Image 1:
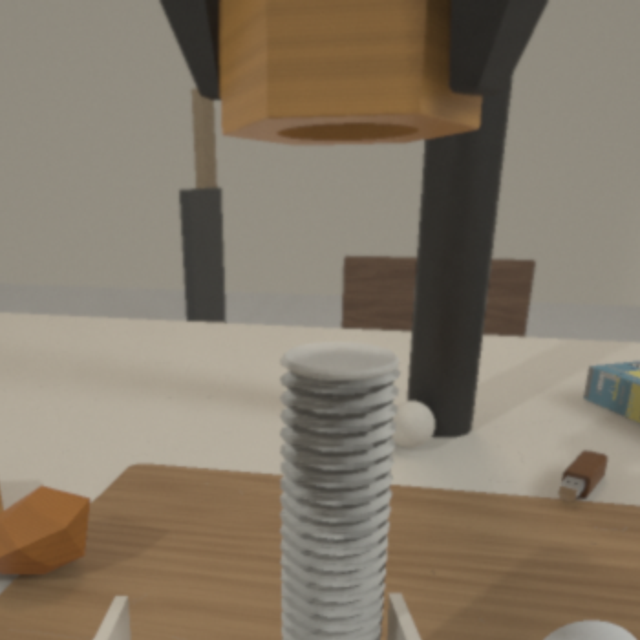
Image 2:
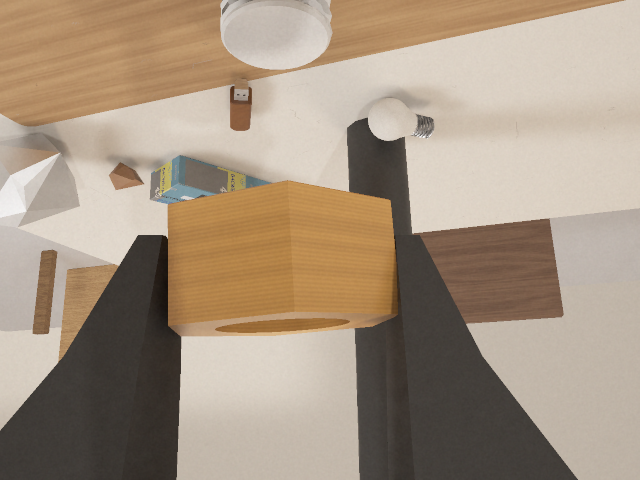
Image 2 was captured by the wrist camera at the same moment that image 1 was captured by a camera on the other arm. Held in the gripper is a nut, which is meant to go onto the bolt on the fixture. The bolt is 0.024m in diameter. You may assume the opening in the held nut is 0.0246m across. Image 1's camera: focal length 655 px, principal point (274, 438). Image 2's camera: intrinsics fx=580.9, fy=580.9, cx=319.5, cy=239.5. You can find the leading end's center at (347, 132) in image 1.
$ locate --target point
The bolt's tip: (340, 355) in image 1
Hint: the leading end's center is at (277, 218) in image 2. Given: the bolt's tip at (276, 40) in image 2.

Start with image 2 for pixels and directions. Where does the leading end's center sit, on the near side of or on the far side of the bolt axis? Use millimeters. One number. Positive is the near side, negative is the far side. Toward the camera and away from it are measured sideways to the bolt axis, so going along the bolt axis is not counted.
0

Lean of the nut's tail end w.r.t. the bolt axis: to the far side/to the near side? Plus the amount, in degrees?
3 degrees to the far side

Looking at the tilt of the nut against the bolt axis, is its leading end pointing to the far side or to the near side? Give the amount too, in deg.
3 degrees to the near side

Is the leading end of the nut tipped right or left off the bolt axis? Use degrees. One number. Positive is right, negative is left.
-2

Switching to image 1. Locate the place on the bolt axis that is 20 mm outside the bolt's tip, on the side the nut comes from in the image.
(343, 249)

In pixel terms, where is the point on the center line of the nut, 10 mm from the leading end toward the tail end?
(348, 67)

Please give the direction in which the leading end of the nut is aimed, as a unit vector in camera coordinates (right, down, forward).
[0.01, 0.95, 0.32]

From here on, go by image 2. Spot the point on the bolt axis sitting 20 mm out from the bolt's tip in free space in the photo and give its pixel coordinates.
(276, 126)

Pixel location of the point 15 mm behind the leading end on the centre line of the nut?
(281, 296)

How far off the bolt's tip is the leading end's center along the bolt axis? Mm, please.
40 mm

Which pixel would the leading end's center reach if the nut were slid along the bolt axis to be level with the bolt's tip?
(276, 40)

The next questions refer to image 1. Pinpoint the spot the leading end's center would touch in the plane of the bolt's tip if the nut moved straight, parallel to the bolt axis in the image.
(339, 355)

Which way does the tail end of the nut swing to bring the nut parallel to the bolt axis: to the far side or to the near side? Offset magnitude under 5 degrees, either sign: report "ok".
ok
